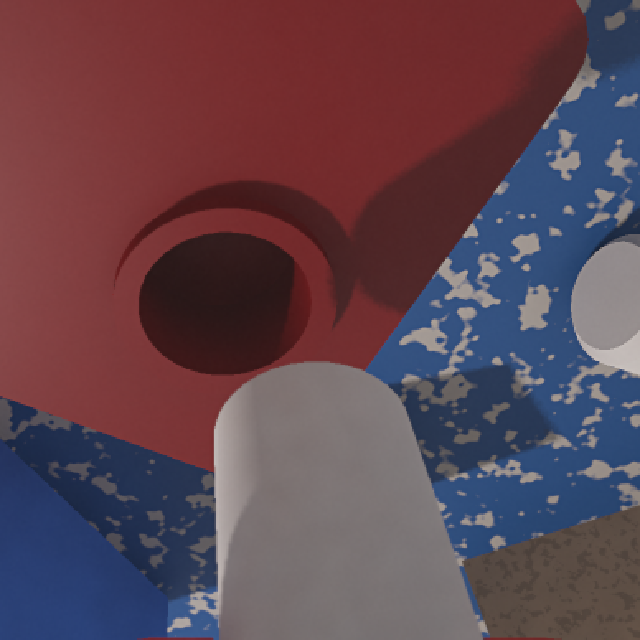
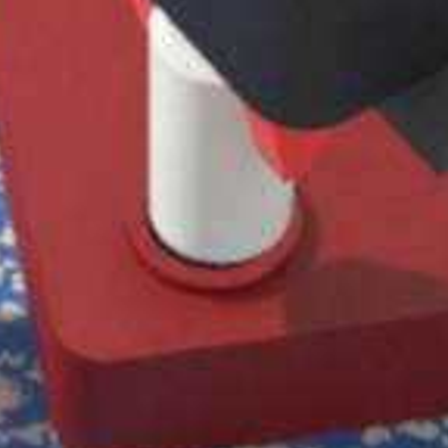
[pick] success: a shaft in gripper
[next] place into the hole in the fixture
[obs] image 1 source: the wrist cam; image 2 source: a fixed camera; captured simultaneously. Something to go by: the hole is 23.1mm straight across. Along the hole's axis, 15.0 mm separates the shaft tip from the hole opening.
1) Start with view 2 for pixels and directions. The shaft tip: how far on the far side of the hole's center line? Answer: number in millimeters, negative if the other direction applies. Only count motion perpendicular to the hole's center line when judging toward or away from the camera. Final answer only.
-11.3
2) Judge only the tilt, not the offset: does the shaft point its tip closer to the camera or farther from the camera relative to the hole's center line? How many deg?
closer, 0.9 degrees
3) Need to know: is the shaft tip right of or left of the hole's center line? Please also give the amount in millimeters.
right, 1.1 mm
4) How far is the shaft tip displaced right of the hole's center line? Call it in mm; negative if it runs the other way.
+1.1
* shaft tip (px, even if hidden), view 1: (309, 426)
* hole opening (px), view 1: (224, 307)
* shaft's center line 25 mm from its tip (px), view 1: (345, 629)
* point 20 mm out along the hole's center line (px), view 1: (235, 414)
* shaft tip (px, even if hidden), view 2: (220, 214)
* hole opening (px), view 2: (213, 215)
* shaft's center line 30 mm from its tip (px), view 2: (224, 91)
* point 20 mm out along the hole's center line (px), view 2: (218, 140)
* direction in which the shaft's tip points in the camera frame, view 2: [-0.01, 0.56, 0.83]
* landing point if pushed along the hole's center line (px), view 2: (216, 269)
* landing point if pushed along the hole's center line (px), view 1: (292, 346)
